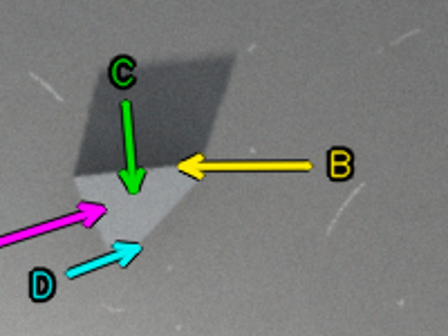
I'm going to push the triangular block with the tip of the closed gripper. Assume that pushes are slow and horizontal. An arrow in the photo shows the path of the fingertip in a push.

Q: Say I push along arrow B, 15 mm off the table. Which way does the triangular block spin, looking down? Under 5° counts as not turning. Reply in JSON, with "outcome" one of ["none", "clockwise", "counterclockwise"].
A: {"outcome": "counterclockwise"}
